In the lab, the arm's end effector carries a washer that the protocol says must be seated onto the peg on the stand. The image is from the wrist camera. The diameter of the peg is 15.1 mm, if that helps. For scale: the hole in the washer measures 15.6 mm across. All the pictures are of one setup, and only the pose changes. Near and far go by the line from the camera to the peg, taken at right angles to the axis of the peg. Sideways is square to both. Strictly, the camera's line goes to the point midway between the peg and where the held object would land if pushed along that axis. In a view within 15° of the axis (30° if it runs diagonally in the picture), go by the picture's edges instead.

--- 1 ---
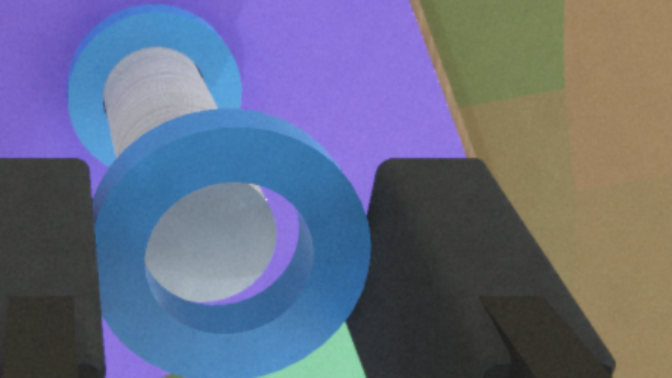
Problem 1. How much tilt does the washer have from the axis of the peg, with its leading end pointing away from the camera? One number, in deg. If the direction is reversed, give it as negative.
+1
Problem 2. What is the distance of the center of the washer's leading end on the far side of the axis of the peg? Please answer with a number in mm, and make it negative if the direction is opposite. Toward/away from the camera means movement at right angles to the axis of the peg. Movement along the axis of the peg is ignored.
-3.7
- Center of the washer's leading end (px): (218,234)
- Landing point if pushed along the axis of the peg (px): (207,204)

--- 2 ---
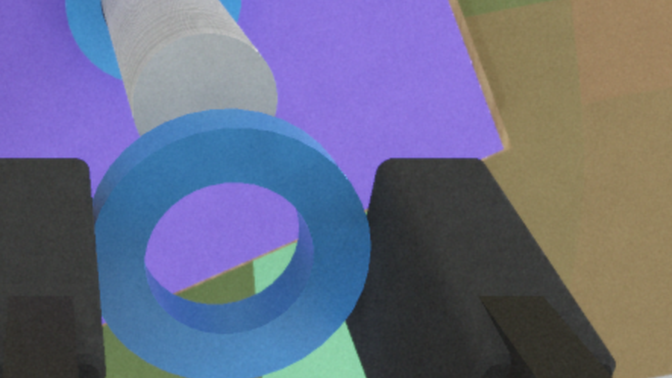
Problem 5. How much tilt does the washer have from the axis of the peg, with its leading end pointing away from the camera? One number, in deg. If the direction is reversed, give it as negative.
0
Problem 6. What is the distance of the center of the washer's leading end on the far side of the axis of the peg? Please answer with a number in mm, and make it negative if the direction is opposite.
+9.3
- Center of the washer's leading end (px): (218,233)
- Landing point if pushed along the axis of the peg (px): (202,192)

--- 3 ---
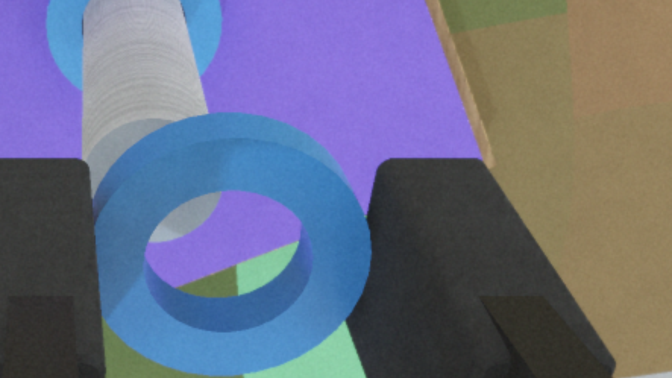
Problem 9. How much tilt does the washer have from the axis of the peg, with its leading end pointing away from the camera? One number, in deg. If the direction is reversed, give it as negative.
0
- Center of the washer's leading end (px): (220,231)
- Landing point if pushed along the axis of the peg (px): (209,183)

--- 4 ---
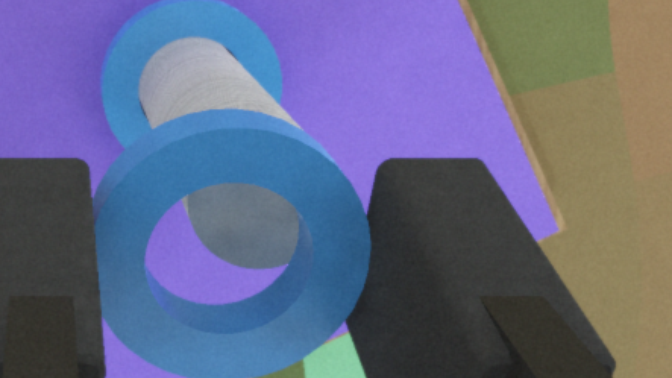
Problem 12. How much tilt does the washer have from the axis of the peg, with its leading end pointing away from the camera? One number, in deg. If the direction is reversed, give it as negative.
-4
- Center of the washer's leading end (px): (218,233)
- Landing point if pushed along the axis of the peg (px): (214,224)

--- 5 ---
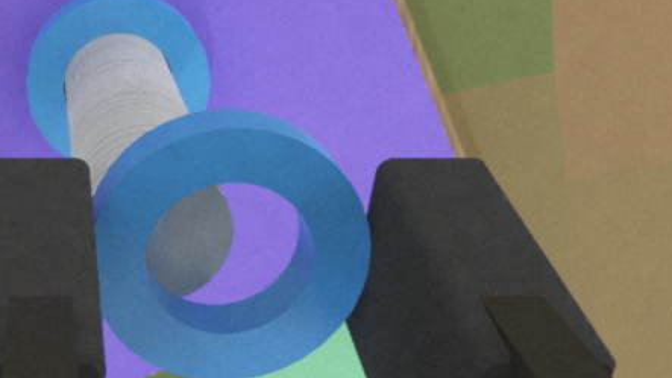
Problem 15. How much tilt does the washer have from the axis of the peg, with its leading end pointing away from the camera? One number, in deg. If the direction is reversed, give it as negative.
0
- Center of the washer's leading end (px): (218,233)
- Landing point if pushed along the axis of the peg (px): (218,233)

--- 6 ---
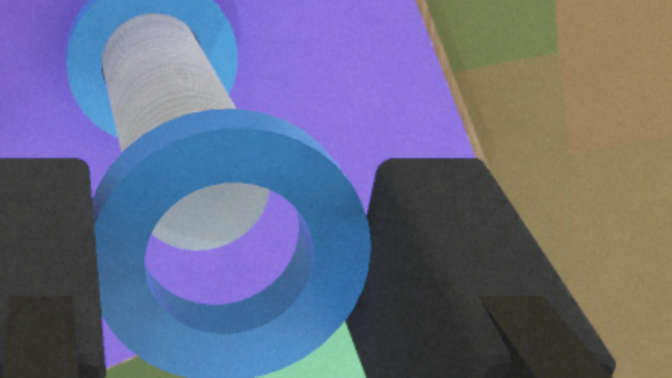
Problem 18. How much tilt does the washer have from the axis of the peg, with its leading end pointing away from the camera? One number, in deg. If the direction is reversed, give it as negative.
0
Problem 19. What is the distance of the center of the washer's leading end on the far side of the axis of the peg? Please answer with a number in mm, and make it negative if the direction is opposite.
0.0
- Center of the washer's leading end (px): (218,233)
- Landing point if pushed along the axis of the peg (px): (200,187)

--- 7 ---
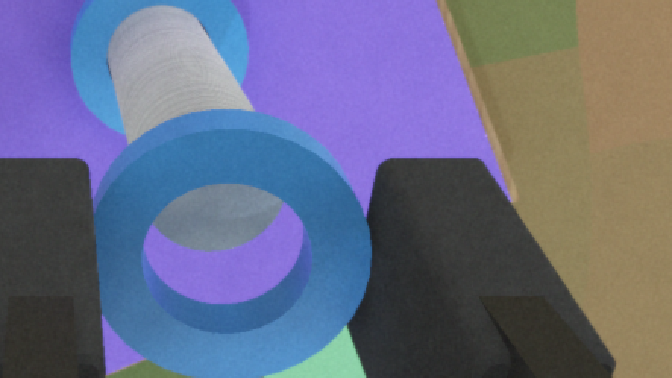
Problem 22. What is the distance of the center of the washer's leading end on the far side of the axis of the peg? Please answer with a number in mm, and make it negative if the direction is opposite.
+2.2
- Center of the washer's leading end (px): (222,233)
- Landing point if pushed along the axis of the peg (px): (211,207)

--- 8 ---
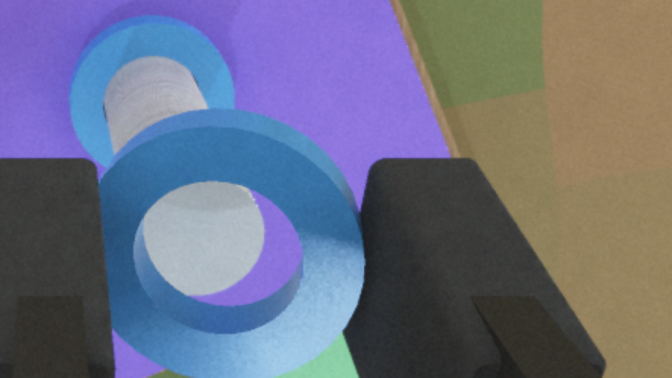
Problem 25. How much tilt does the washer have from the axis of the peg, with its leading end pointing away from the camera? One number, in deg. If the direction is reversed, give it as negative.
+6
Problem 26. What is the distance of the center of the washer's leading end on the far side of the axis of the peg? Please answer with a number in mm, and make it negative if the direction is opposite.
-7.3
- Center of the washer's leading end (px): (222,234)
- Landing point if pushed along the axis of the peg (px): (198,175)
